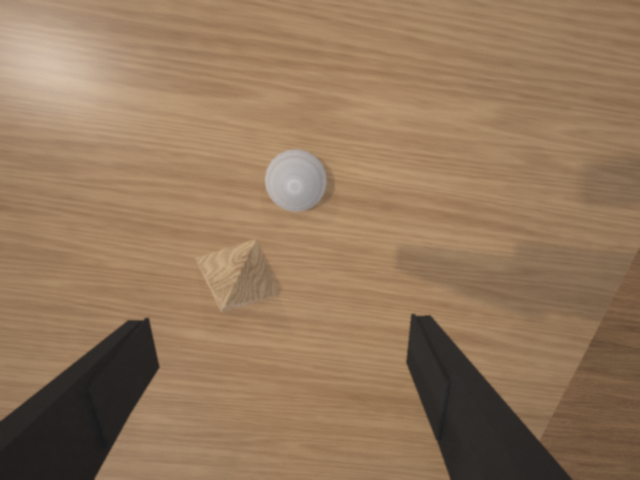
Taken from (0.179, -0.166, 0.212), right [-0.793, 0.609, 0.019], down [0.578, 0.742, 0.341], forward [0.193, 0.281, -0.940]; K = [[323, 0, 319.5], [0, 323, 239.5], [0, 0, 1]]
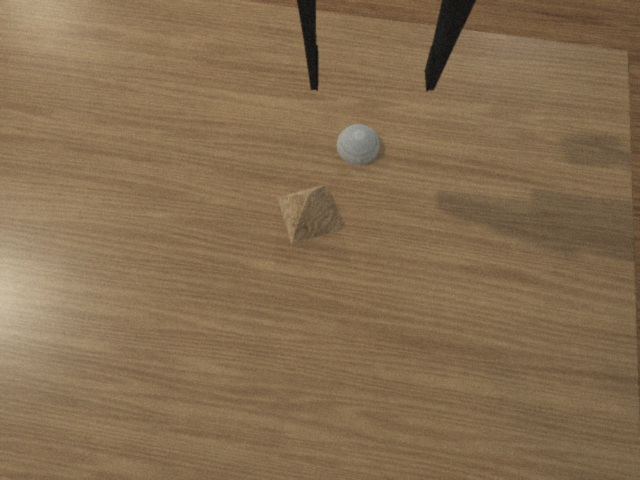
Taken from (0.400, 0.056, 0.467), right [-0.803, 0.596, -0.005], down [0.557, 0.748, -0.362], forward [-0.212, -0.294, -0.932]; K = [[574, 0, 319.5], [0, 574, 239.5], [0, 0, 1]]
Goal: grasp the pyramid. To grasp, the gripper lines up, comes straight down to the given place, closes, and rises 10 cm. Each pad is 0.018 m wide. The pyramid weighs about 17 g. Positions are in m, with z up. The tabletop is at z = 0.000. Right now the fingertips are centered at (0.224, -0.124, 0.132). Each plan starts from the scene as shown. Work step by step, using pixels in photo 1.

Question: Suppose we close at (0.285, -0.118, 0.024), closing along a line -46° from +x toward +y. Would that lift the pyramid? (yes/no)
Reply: Open fingertips: (171, 283) and (287, 298)
Their height above the table: 0.024 m
Way in: clear.
The fingers overlap it by 0.015 m from their tips.
They meet a corner or a slope.
That's too steep for friction to hold.
Answer: no

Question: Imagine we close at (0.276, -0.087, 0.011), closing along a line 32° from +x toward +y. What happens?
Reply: Open fingertips: (257, 346) and (290, 259)
Their height above the table: 0.011 m
Way in: clear.
The fingers overlap it by 0.002 m from their tips.
They meet a corner or a slope.
That's too steep for friction to hold.
Answer: It slips out as the fingers close.

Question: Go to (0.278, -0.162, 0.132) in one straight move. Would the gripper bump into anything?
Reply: Path of the gripper's tip: (282, 340) to (58, 350)
Height above the table: 0.132 m to 0.132 m
Nothing is in the way.
Answer: No.
